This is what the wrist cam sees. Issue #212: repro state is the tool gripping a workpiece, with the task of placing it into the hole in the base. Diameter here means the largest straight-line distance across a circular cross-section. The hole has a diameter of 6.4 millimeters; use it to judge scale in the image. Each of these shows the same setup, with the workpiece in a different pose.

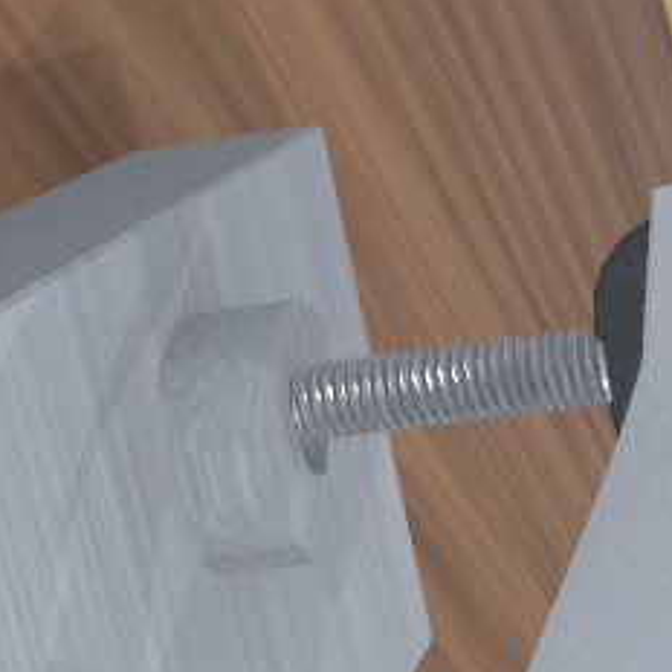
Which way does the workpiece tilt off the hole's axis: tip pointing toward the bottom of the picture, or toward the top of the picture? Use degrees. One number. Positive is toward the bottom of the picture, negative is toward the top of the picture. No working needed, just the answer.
0.0
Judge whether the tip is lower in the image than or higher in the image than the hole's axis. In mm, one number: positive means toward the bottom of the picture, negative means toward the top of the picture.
-2
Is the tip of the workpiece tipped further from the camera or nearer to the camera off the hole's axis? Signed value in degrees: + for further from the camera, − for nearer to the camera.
0.0
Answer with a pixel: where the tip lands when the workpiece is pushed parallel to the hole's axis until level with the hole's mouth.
[301, 403]

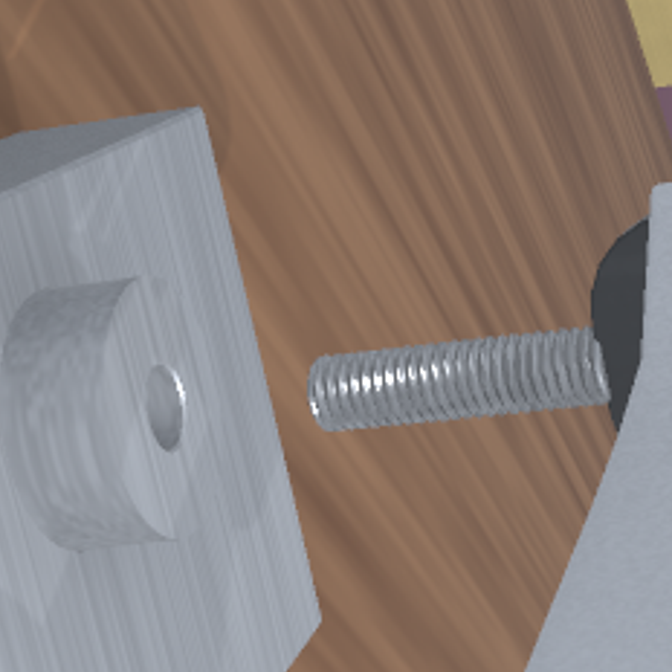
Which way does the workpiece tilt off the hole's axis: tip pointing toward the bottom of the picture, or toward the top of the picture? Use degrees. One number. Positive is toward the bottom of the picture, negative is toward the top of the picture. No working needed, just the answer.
-1.0
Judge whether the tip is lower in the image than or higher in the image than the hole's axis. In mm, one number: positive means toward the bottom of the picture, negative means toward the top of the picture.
1
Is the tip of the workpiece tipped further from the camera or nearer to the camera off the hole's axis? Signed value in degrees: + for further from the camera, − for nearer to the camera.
8.1
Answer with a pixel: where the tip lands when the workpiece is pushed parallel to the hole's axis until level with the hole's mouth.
[187, 411]

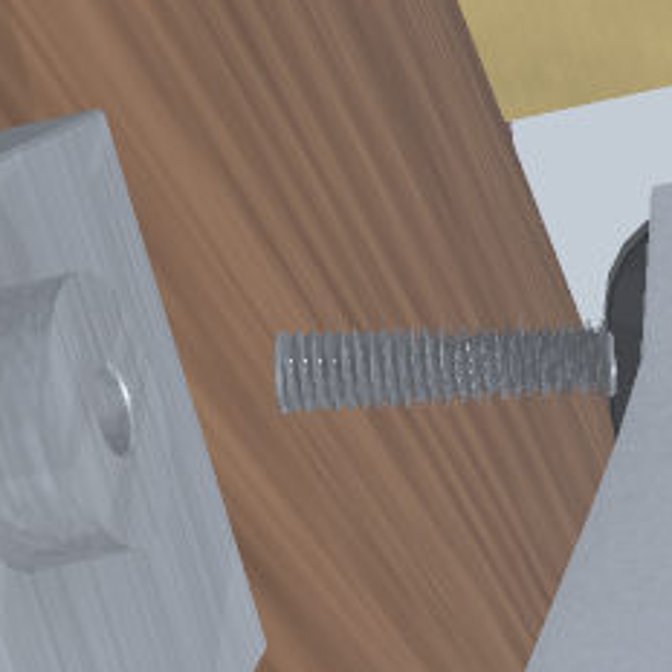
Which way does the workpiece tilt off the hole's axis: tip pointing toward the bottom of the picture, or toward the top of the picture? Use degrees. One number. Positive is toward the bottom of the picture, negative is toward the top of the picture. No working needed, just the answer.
-9.7
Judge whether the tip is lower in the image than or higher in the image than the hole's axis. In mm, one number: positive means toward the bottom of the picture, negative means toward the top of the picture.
0
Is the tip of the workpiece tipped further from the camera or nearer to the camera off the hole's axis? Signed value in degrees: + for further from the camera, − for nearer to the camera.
-8.0
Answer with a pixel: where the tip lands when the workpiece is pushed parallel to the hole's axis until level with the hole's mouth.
[114, 408]

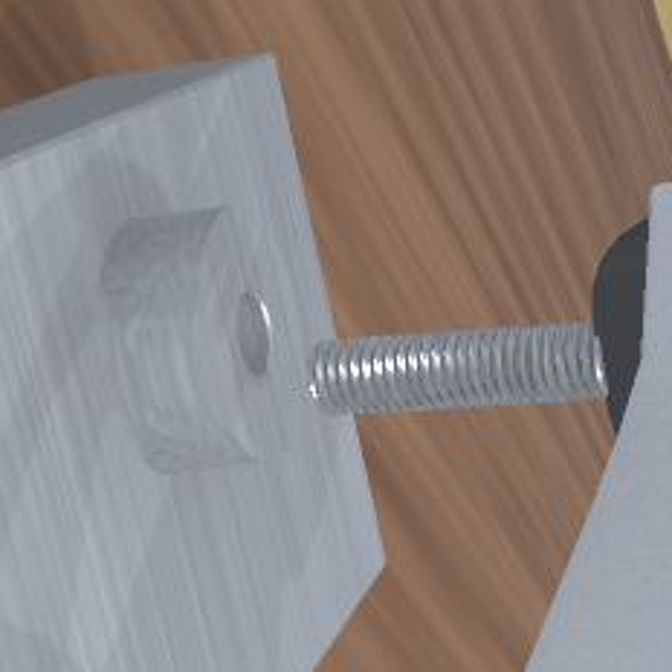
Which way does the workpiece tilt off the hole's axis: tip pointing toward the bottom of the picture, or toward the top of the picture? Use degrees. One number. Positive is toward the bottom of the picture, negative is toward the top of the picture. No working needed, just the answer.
-3.0
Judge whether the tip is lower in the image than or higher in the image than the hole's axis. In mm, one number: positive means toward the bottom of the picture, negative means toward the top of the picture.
4
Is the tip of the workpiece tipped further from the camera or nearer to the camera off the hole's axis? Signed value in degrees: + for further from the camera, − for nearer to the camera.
9.1
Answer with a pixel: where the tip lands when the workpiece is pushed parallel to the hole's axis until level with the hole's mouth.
[263, 385]

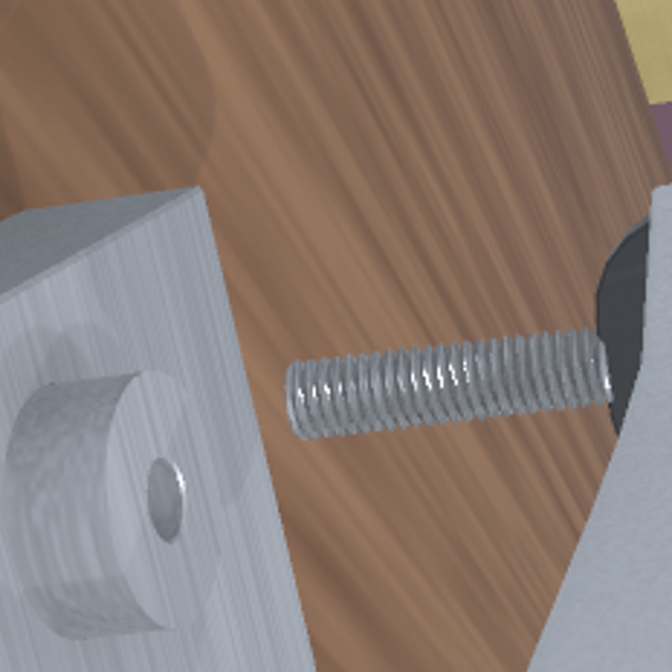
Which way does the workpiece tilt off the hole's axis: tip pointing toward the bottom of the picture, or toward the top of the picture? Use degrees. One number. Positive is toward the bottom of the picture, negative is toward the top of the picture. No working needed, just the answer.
-0.4
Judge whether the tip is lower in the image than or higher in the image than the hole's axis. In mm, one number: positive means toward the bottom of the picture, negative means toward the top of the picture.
-6
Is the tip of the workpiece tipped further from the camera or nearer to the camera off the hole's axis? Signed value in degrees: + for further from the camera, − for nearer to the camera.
-2.7
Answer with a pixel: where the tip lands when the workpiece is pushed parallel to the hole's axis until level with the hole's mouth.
[125, 422]

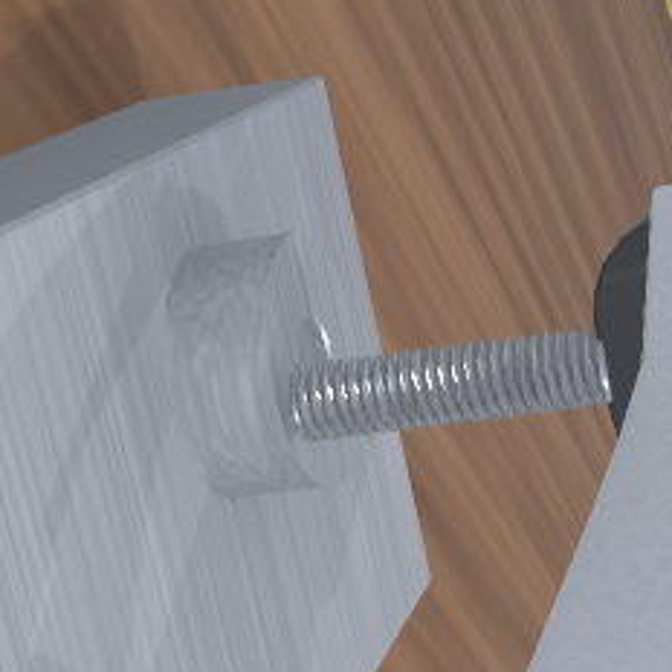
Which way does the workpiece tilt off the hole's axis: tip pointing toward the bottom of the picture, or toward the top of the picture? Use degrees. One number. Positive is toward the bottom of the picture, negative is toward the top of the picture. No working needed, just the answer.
0.0
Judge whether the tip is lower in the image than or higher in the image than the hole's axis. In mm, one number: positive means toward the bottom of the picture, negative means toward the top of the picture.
3
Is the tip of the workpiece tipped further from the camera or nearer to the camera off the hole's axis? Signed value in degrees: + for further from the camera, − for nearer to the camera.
0.0
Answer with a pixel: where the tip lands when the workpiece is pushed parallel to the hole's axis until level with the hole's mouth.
[290, 404]

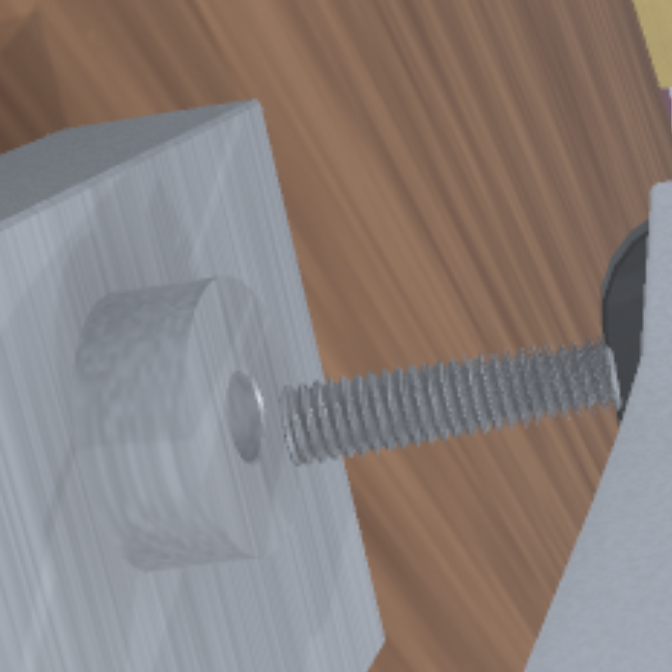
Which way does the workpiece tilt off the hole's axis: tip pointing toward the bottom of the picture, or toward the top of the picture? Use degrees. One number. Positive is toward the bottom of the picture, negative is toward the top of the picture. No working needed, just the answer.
1.8
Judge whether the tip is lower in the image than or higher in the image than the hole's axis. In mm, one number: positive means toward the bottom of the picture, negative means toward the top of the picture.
1
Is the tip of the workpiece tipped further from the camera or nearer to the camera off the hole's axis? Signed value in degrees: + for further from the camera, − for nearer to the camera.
-10.6
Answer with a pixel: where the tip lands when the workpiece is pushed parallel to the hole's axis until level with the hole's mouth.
[254, 431]

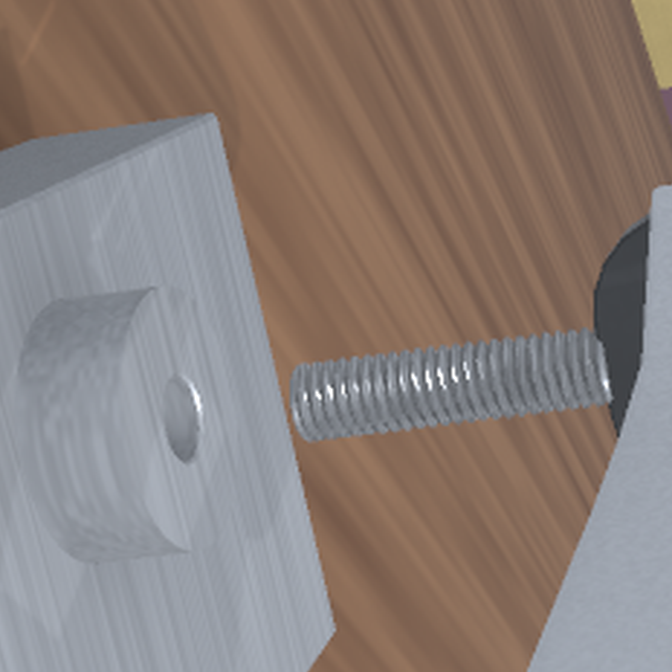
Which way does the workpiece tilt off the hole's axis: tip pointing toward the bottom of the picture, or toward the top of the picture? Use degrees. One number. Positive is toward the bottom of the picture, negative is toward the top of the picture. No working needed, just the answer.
0.0
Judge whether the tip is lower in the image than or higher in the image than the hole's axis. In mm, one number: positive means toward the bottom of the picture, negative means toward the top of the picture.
0
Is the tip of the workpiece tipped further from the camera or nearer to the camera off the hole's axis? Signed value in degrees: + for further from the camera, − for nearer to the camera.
0.0
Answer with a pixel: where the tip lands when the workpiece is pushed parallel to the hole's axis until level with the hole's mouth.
[183, 418]
